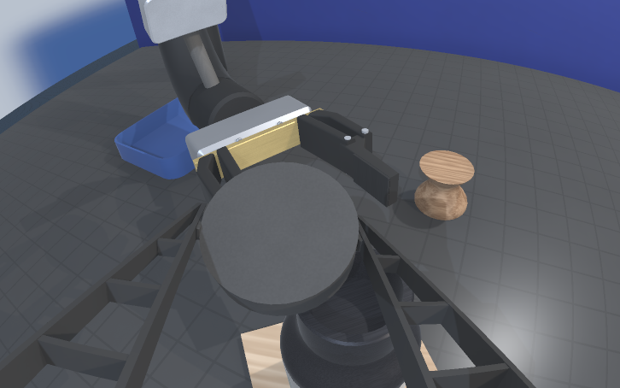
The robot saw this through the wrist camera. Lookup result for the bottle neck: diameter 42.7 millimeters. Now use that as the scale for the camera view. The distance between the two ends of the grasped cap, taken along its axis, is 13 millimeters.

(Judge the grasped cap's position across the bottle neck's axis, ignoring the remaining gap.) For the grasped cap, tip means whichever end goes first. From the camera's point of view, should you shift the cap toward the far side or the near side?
The near side
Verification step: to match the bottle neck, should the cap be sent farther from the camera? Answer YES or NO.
NO
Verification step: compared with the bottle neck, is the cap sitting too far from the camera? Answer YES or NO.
YES
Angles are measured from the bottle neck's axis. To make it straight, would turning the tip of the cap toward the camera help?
Yes
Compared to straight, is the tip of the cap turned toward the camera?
No
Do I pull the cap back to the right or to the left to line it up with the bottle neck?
right
